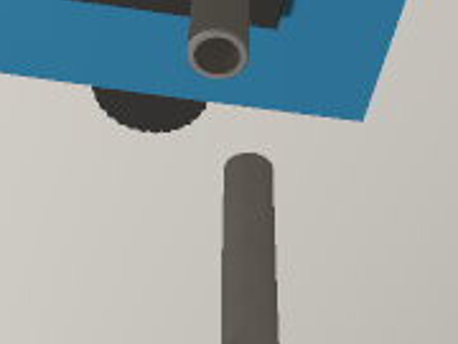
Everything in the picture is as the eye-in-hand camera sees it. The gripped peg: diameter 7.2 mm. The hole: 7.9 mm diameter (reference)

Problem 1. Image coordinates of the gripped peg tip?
(248, 169)
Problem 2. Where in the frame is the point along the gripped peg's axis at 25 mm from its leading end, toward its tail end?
(249, 316)
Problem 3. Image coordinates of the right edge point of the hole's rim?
(240, 57)
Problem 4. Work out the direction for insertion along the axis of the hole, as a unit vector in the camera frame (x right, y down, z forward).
[-0.10, -0.64, 0.76]
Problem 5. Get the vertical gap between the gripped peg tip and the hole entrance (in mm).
24.1 mm
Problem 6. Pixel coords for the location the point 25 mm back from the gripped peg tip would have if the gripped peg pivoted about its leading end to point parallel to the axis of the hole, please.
(249, 312)
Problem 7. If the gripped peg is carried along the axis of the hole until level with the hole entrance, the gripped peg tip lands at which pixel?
(249, 66)
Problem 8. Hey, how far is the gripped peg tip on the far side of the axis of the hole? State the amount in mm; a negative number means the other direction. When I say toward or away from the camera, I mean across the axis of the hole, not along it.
1.9
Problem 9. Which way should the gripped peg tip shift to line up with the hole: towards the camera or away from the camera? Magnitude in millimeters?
Towards, 1.9 mm
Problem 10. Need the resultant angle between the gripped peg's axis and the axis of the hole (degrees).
2.1°
